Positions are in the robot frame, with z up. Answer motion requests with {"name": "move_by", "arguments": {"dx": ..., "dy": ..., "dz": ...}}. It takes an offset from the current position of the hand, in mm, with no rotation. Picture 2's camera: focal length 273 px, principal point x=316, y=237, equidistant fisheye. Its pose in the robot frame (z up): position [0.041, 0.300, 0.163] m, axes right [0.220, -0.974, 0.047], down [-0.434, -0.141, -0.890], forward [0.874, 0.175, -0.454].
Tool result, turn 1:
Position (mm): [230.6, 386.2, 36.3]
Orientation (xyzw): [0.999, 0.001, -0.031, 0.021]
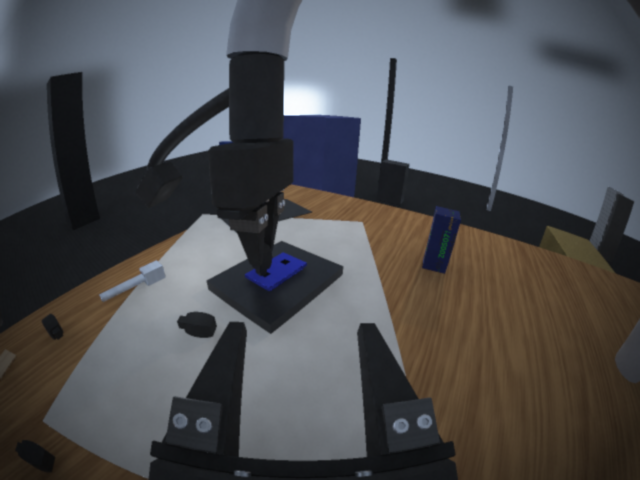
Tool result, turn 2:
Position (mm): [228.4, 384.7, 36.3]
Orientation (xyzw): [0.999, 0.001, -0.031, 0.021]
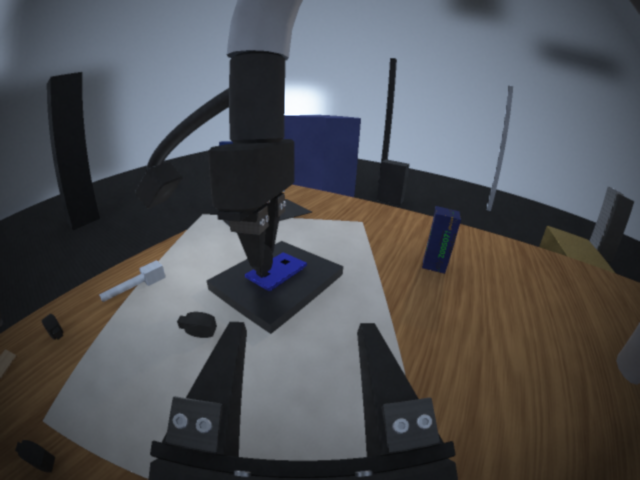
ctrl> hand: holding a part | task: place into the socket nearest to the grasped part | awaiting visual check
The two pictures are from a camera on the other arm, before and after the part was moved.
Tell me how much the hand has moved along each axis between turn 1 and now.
[-2.2, -1.5, 0.0]
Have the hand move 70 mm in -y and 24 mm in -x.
{"name": "move_by", "arguments": {"dx": -24.0, "dy": -70.0, "dz": 0.0}}
